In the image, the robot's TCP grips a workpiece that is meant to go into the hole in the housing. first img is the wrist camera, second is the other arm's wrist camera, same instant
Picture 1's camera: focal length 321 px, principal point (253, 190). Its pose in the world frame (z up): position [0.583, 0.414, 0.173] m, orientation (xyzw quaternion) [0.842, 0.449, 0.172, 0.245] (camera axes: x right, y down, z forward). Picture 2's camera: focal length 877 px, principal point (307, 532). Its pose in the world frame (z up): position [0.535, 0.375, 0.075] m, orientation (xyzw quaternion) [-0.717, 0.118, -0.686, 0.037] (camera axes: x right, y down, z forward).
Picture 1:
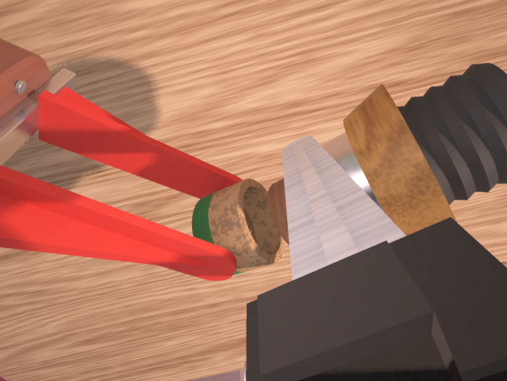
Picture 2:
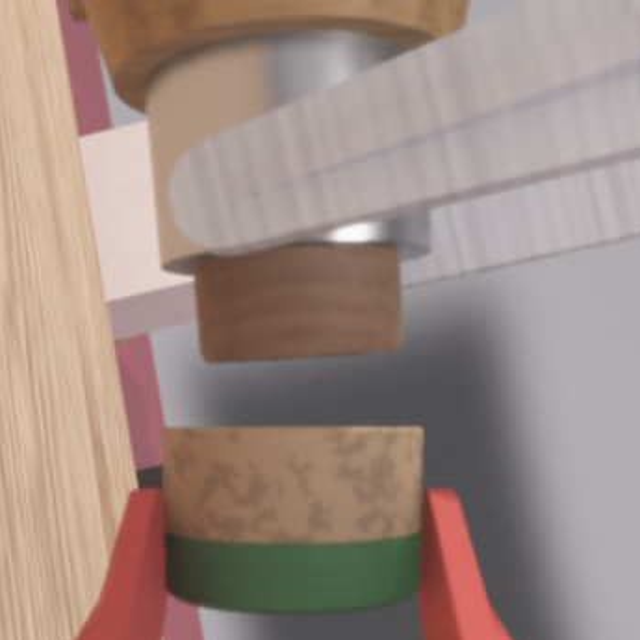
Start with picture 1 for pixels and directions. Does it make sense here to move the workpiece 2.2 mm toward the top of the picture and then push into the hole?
No. Tilt the workpiece's tail end 5.1° toward the bottom of the picture, pivoting on its tip. Then make that move, and push it straight in.
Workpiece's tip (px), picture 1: (286, 217)
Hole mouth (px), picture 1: (263, 219)
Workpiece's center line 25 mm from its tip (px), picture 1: (342, 191)
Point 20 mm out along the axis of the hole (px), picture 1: (306, 204)
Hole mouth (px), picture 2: (292, 427)
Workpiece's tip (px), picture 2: (302, 357)
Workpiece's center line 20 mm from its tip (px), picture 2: (293, 214)
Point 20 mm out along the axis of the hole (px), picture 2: (292, 287)
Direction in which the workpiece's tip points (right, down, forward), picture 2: [0.06, 0.98, 0.18]
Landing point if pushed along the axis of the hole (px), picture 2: (302, 427)
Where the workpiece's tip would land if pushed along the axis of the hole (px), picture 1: (265, 224)
